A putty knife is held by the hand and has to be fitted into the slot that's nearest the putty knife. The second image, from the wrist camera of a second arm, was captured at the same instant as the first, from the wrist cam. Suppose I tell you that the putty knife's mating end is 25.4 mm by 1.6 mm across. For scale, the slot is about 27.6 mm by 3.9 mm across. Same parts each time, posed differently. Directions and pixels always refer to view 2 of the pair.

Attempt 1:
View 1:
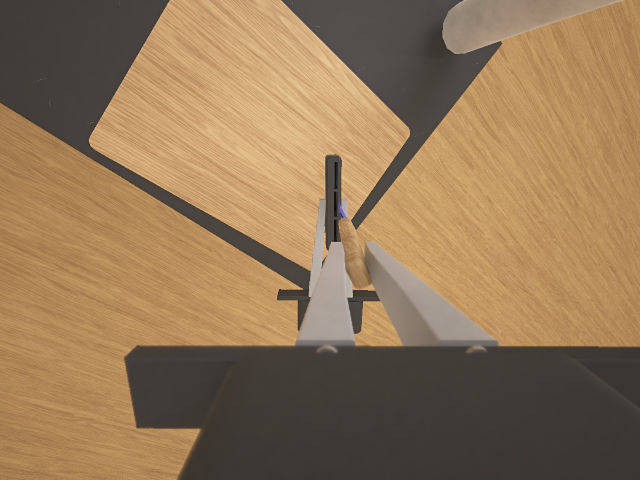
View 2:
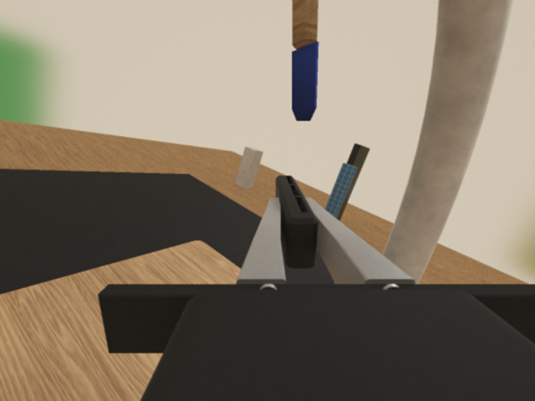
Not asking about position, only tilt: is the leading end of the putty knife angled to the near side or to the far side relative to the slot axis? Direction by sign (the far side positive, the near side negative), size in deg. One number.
0
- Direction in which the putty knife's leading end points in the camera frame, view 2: [0.03, 0.95, 0.32]

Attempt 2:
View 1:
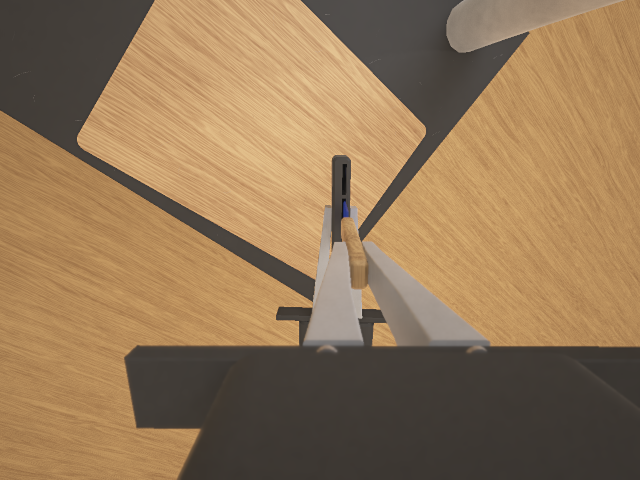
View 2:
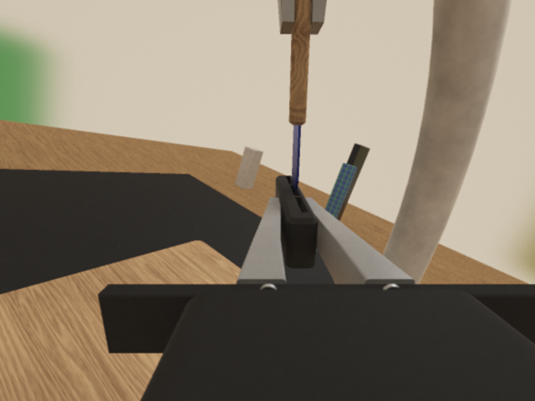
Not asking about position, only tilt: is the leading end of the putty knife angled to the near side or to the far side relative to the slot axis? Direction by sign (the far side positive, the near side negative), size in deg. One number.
0
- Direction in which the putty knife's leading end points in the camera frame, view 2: [0.00, 0.95, 0.32]

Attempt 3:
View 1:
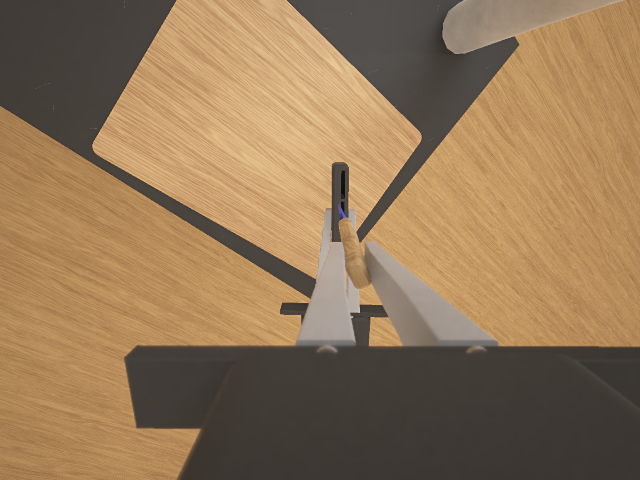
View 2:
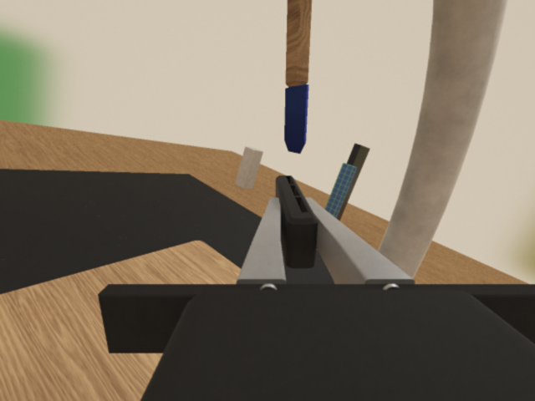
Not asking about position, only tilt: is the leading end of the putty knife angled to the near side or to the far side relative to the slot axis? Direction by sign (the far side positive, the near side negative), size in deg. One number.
0
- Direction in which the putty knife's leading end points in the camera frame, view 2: [0.00, 0.95, 0.32]

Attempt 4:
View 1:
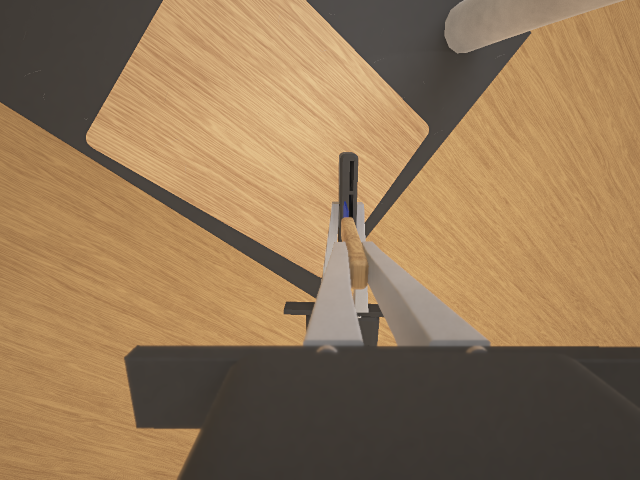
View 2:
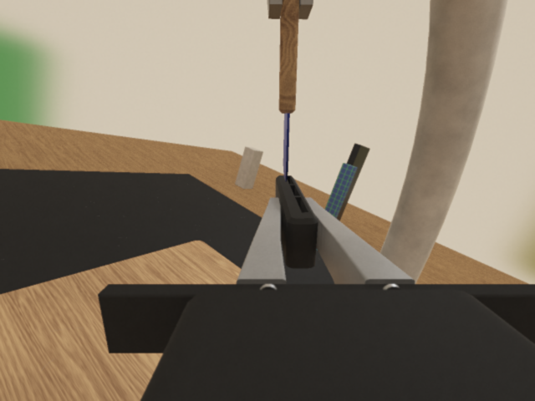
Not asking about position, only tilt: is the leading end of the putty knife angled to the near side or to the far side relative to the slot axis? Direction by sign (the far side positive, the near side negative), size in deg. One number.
0
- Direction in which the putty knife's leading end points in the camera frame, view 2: [0.00, 0.95, 0.32]

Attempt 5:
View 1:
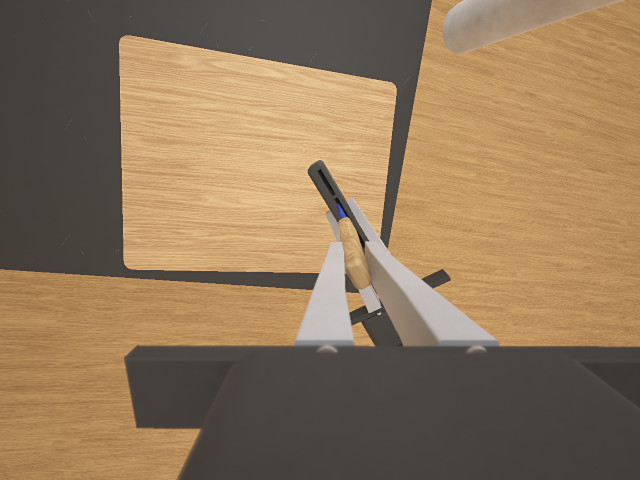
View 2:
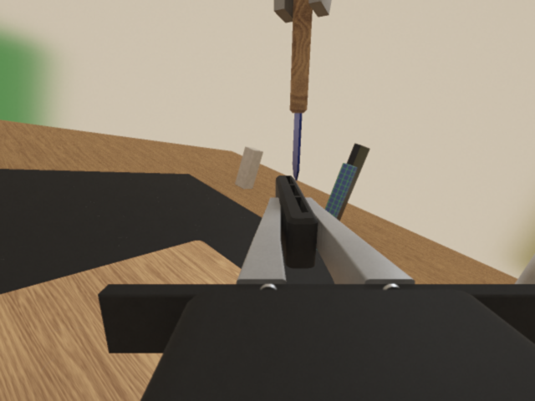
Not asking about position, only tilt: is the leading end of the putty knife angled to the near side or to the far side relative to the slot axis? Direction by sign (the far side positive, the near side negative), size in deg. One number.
0
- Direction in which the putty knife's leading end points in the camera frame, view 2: [-0.01, 0.95, 0.32]
